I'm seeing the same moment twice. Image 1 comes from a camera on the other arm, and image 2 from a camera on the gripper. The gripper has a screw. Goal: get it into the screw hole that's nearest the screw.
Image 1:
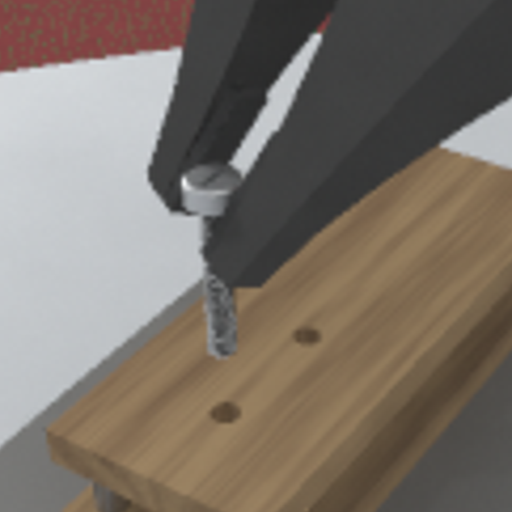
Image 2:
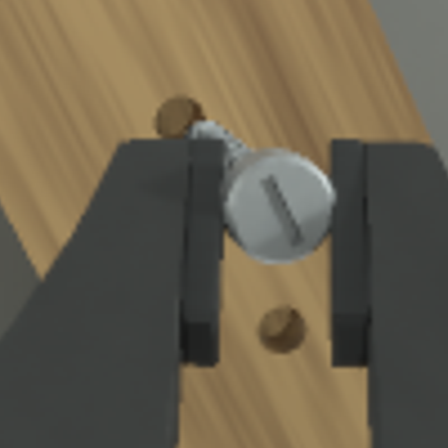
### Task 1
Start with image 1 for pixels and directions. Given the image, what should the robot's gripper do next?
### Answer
It's lined up and straight, so push it straight in.
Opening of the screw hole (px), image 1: (225,412)
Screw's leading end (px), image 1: (222,349)
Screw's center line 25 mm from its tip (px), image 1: (214,187)
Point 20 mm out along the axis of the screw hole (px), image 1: (219,294)
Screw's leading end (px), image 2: (204,144)
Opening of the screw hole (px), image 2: (180,121)
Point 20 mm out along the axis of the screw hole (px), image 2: (229,164)
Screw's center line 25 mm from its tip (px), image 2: (277,207)
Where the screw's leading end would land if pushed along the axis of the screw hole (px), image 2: (178,121)
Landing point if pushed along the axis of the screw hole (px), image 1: (226,413)
